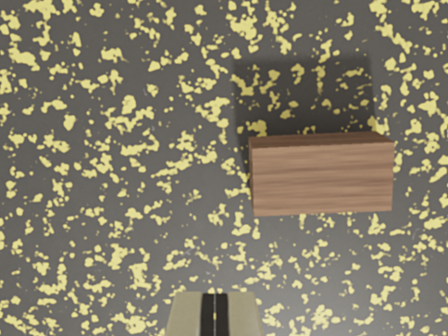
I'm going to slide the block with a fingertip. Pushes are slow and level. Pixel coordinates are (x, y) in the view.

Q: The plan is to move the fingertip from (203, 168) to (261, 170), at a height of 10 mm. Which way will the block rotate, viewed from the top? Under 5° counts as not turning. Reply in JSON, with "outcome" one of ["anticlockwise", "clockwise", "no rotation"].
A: {"outcome": "no rotation"}
